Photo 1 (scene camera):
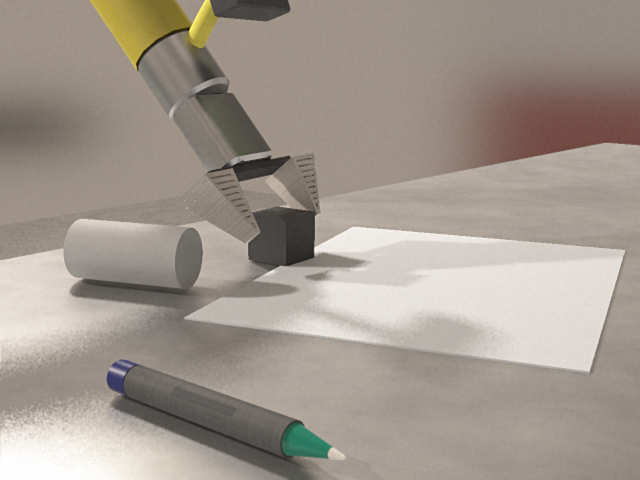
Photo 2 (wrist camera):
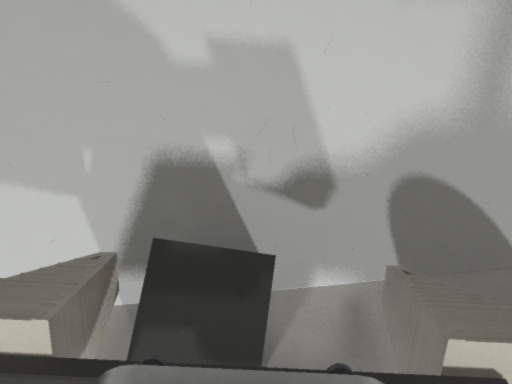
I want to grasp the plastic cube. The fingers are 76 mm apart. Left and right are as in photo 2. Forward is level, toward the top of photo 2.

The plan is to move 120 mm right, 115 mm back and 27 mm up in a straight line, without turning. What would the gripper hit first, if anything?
The plastic cube
